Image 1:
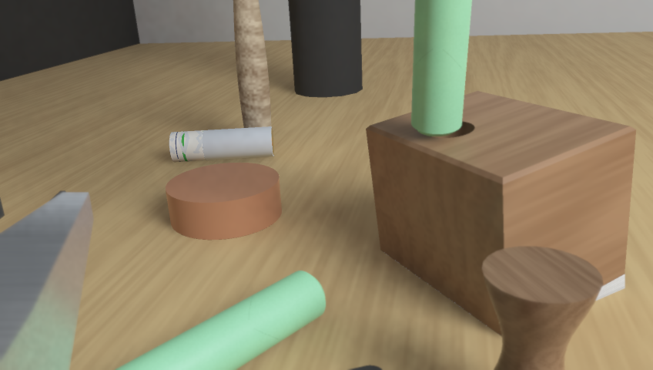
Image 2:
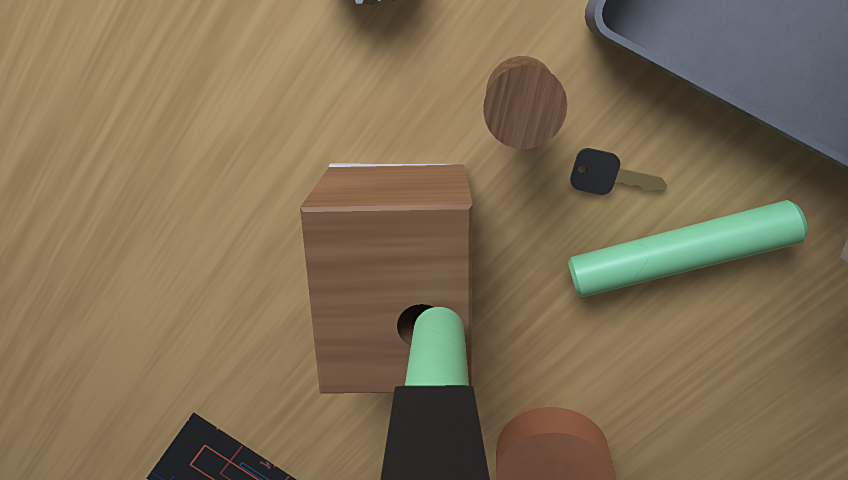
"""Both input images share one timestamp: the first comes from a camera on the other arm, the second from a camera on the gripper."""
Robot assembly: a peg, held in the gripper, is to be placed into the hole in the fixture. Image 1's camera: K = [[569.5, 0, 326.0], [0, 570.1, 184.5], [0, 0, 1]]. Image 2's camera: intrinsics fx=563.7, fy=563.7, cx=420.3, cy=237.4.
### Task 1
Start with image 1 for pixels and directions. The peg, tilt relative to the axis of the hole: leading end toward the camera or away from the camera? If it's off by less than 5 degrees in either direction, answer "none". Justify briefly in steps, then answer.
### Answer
Leading end at (435, 127)
30 mm back along its center line: (440, 50)
If it were straight, that would be at (430, 48)
The difference has a component of 2.1 px toward the camera
At about 0.6 px/mm, that's 2.1 / 0.6 = 3.5 mm
Its back end leans asin(3.5 / 30) = 7° that way, so its leading end points away from the camera
Answer: Away
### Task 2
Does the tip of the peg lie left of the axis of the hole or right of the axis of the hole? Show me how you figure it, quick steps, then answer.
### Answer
Leading end at (435, 127), hole at (449, 129)
Gap along the axis ≈ 2.5 mm
Pushed straight in, it lands at (436, 133)
Its miss has a component of 13.3 px left
Scale that way ≈ 2.66 px/mm
Offset = 13.3 / 2.66 = 5.0 mm
Answer: Left
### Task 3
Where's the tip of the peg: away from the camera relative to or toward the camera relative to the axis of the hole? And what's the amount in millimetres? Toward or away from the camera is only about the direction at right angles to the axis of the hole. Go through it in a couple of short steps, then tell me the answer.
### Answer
Image 1: leading end at (435, 127), hole at (449, 129)
Image 2: leading end at (439, 329), hole at (421, 326)
Let g be the gap along the axis, d the offset away from image 1's camera, and s the offset to the right in image 1
s ≈ -5.0 mm
In image 1 it looks 0.9 mm out along the axis: 0.94 g + 0.34 d = 0.9
In image 2 it looks 6.5 mm across the axis (right is positive): -0.56 d - 0.83 s = 6.5
Solving: g = 2.5 mm, d = -4.2 mm
Answer: 4.2 mm toward
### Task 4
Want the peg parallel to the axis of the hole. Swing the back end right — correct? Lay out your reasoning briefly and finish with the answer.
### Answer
Leading end at (435, 127)
30 mm back along its center line: (440, 50)
If it were straight, that would be at (430, 48)
The difference has a component of 9.8 px right
At about 2.87 px/mm, that's 9.8 / 2.87 = 3.4 mm
Its back end leans asin(3.4 / 30) = 7° that way, so its leading end points left
Answer: No
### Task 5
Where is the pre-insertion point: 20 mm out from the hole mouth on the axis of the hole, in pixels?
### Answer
(446, 78)
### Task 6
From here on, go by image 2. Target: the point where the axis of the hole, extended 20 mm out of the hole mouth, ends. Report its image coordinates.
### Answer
(420, 355)
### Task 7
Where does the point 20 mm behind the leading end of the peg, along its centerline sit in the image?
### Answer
(438, 350)
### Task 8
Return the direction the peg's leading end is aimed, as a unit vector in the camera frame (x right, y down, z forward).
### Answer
[0.04, -0.20, 0.98]
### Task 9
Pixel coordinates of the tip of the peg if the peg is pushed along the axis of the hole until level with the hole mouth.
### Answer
(438, 325)
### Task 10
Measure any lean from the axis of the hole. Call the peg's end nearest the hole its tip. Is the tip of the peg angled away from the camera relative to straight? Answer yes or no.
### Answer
yes
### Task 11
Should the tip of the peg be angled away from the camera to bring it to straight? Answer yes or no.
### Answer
no
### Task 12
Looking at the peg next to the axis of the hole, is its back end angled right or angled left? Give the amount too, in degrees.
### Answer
1 degree left
